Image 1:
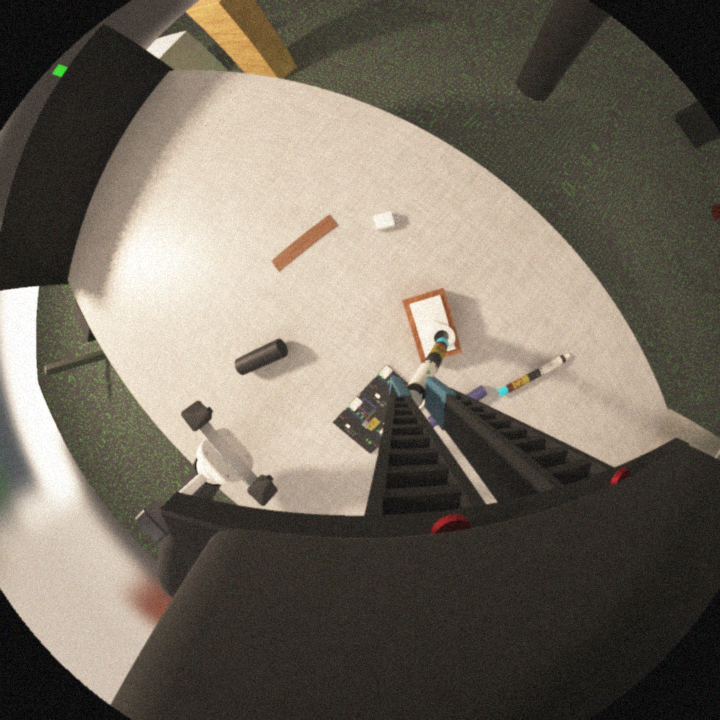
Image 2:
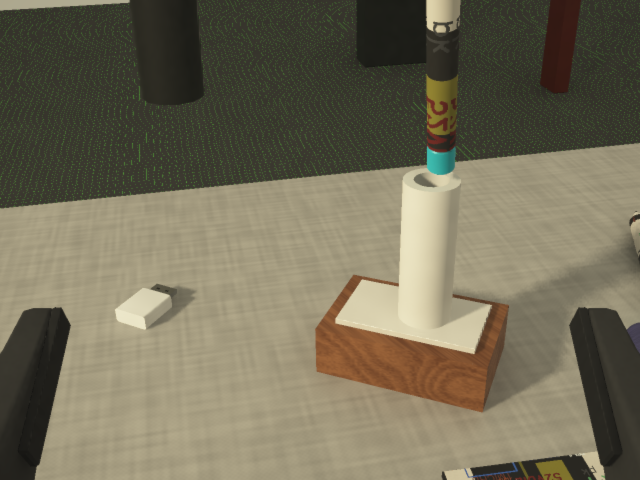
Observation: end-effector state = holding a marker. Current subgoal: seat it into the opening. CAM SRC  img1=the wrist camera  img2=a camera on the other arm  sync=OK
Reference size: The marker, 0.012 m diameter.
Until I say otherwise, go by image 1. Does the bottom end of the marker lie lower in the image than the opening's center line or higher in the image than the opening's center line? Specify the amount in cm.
lower, 0.42 cm

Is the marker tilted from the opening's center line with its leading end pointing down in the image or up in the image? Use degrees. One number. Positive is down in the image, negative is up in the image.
-7

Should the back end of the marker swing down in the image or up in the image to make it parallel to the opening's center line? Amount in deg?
up, 7 deg

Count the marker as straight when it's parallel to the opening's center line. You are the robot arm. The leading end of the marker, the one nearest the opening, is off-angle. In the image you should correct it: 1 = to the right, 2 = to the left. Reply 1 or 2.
2
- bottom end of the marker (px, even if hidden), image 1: (442, 343)
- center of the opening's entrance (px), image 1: (441, 338)
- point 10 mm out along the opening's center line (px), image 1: (443, 339)
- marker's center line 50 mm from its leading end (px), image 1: (433, 360)
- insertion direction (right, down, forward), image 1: [0.17, -0.21, 0.96]
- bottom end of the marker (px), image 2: (440, 167)
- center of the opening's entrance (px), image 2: (431, 179)
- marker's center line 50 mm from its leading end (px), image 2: (442, 67)
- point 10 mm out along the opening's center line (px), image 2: (433, 158)
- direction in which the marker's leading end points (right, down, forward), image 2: [0.10, 0.70, 0.70]
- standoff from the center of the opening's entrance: 0.68 cm
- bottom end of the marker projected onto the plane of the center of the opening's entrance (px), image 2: (439, 182)
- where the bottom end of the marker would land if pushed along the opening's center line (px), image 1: (441, 342)

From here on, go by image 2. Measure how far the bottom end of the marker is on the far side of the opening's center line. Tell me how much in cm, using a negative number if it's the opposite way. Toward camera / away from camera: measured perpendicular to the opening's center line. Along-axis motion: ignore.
-0.22

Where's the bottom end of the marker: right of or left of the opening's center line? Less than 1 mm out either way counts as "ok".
right

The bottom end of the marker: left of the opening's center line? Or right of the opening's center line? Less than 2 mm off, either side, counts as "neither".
right
